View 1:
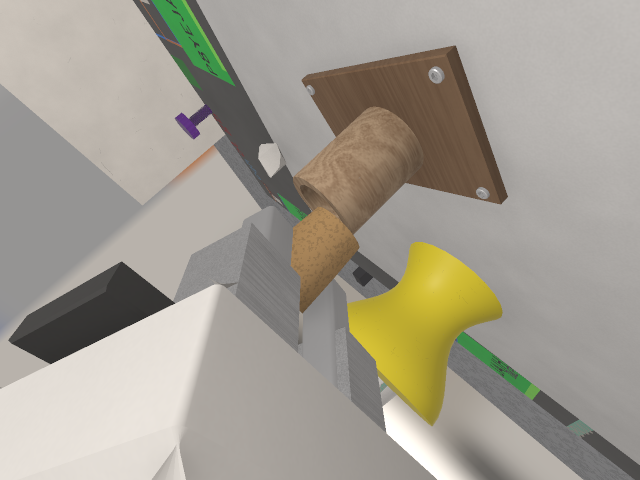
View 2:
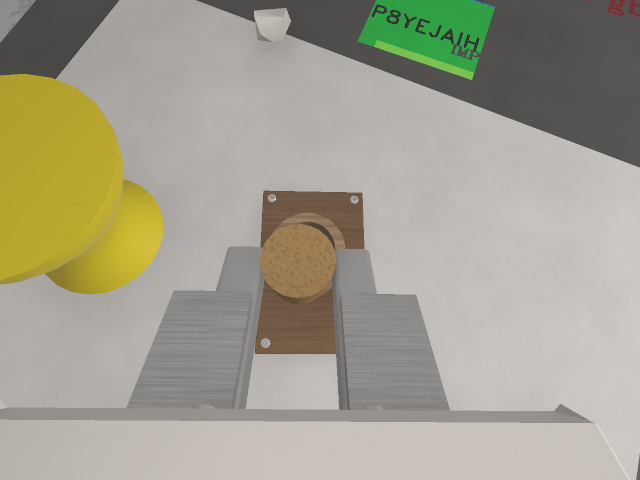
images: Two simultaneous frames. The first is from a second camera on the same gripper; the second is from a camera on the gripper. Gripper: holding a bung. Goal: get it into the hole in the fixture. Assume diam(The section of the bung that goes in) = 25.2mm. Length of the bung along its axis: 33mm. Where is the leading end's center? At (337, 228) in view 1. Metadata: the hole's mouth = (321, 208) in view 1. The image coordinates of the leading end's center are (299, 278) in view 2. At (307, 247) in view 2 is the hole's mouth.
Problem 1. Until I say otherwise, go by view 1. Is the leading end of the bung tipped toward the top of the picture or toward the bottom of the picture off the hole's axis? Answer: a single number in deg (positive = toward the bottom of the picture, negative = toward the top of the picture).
0
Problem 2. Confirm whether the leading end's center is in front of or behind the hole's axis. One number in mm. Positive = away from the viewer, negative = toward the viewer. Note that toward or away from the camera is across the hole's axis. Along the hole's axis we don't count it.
-11.1
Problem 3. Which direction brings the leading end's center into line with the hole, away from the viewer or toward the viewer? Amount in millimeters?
11.1 mm away
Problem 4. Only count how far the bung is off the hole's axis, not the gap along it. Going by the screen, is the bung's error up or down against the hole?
The error is down on the screen.
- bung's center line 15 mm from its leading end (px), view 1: (310, 255)
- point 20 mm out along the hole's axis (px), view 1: (287, 240)
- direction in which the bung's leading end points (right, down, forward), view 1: [0.70, -0.69, 0.18]
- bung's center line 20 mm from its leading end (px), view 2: (298, 268)
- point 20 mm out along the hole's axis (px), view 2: (307, 234)
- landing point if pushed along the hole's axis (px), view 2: (299, 280)
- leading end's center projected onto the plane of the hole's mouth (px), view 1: (344, 221)
